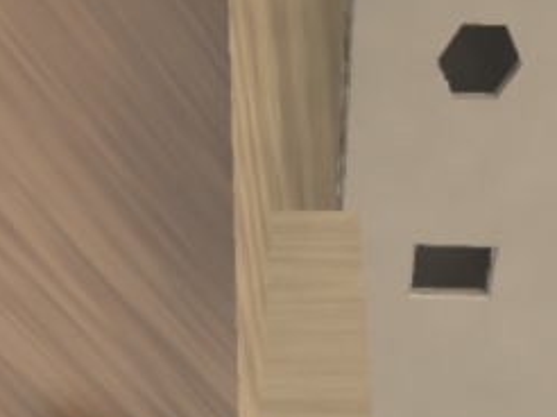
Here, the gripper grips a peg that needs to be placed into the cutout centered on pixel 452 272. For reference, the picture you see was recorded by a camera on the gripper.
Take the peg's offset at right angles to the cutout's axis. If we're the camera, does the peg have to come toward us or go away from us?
away from us
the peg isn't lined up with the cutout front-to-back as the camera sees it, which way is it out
forward, toward the camera
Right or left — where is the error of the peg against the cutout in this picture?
Left
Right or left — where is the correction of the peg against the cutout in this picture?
Right
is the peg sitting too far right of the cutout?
no
